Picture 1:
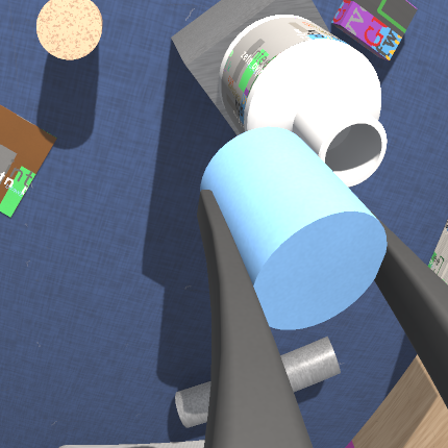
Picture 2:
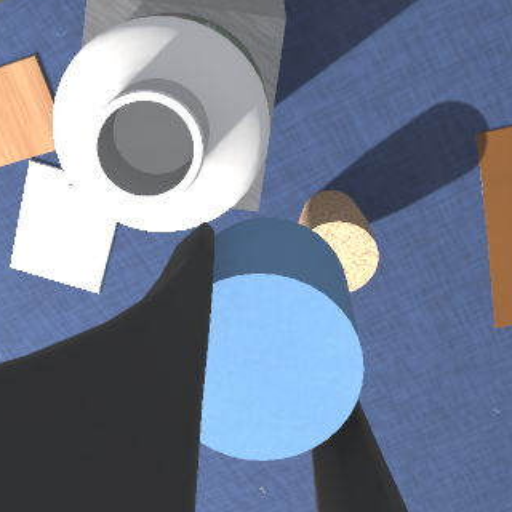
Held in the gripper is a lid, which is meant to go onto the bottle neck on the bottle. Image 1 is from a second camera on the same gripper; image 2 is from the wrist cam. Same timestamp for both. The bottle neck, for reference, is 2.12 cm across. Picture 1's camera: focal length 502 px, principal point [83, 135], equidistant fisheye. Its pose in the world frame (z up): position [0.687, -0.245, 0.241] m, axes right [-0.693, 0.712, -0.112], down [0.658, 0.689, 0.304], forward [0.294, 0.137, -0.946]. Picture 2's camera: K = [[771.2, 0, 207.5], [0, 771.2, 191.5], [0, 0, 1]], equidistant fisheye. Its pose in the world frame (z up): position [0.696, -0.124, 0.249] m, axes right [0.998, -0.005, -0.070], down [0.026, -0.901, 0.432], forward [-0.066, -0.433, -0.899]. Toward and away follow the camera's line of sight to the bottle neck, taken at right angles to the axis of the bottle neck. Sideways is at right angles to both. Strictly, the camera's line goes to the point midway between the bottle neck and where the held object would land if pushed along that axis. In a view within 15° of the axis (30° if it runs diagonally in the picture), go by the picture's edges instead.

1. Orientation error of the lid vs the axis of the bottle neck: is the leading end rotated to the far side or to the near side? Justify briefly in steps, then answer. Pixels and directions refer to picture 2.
If it were straight, the lid would be seen about 22° from end-on
It's seen about 19° from end-on
Its back end leans 22 - 19 = 3° to the near side, so its leading end points to the far side
Answer: far side

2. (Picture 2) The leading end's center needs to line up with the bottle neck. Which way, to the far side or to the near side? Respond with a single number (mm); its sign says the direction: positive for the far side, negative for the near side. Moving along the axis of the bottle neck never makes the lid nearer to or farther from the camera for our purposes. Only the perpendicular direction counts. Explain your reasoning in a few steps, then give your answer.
Picture 2: leading end at [267, 294], bottle neck at [145, 148]
Picture 1: leading end at [257, 181], bottle neck at [354, 153]
Let g be the gap along the axis, d the offset away from picture 2's camera, and s the offset to the right in picture 2
s ≈ 25.3 mm
In picture 2 it looks 9.6 mm out along the axis: 0.23 g + 0.89 d - 0.38 s = 9.6
In picture 1 it looks -10.6 mm out along the axis: 0.67 g - 0.72 d - 0.19 s = -10.6
Solving: g = 11.4 mm, d = 18.6 mm
Answer: -18.6

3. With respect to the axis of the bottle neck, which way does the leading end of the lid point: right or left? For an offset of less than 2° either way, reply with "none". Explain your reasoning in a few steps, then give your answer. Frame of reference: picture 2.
Leading end at [267, 294]
30 mm back along its center line: [260, 366]
If it were straight, that would be at [273, 378]
The difference has a component of 15.2 px left
At about 7.45 px/mm, that's 15.2 / 7.45 = 2.0 mm
Its back end leans asin(2.0 / 30) = 4° that way, so its leading end points right
Answer: right

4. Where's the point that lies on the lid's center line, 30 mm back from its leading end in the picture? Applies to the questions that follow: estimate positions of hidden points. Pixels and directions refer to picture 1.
[318, 269]

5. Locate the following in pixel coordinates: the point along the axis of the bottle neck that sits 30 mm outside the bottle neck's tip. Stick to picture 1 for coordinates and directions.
[413, 220]

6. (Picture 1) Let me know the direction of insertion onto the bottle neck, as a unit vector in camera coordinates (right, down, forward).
[-0.01, -0.45, 0.89]

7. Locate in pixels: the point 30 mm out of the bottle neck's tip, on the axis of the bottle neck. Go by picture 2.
[117, 191]

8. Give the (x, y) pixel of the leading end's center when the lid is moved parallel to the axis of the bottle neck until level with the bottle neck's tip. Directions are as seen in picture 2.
[266, 271]

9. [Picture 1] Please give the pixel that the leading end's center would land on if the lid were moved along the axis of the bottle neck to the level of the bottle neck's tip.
[242, 156]

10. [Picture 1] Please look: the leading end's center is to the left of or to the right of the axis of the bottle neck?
left

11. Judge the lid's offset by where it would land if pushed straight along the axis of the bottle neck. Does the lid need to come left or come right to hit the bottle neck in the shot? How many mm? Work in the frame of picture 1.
Right, 22.7 mm
